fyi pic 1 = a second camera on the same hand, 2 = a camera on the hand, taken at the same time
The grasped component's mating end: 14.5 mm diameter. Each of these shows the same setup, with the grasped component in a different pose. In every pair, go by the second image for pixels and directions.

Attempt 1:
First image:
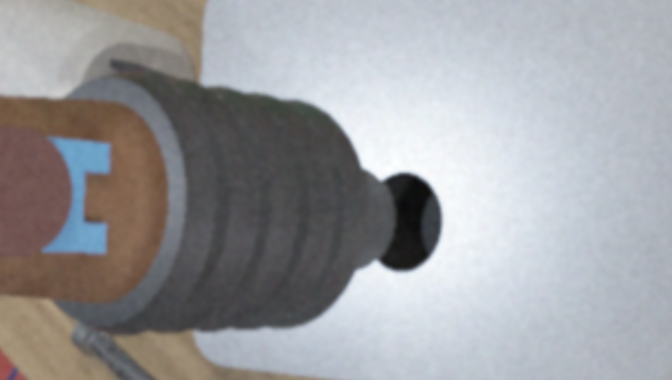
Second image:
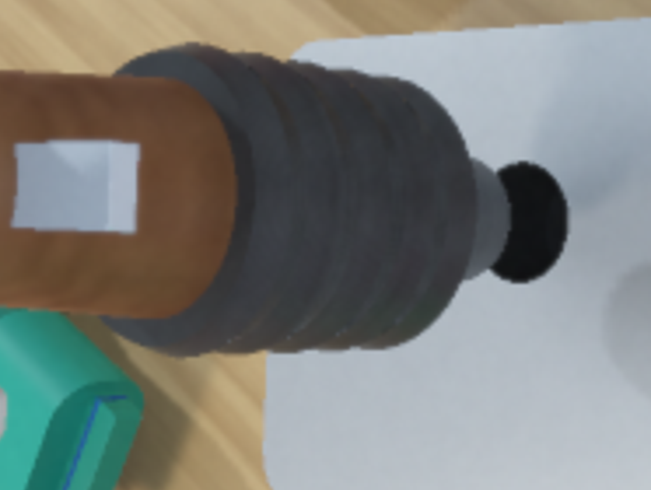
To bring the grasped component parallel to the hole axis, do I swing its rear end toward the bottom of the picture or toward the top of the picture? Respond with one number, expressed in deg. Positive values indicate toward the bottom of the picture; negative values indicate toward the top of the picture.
0.0

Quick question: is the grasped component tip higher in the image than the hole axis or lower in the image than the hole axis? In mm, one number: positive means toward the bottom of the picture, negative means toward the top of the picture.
0.0

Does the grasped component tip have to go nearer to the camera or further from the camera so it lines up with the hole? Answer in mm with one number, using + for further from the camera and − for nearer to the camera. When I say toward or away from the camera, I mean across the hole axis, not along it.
0.0

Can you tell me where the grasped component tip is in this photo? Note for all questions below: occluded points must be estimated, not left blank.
(462, 218)

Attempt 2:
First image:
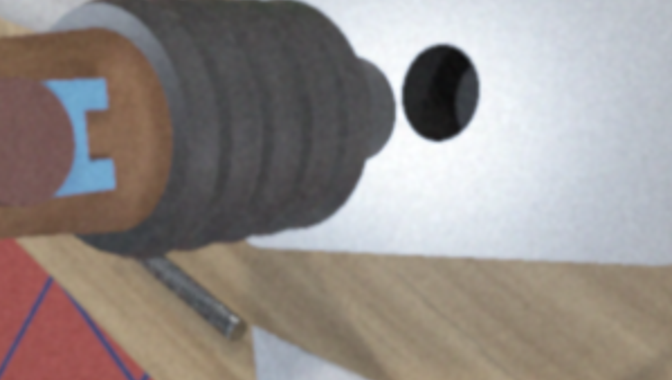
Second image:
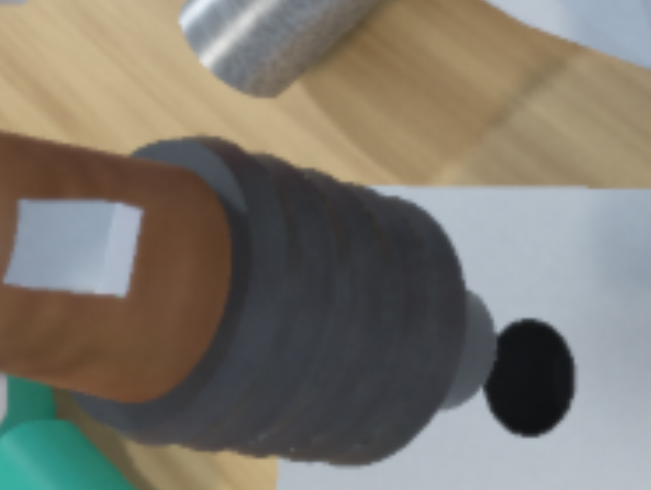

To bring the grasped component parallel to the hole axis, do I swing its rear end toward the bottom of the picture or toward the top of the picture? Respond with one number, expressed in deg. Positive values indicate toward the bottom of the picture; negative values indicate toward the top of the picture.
7.6

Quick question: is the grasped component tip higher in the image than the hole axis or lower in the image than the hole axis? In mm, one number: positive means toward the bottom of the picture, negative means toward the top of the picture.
-3.5

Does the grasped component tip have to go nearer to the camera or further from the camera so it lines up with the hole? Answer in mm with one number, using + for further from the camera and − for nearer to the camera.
1.6

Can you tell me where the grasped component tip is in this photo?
(448, 348)
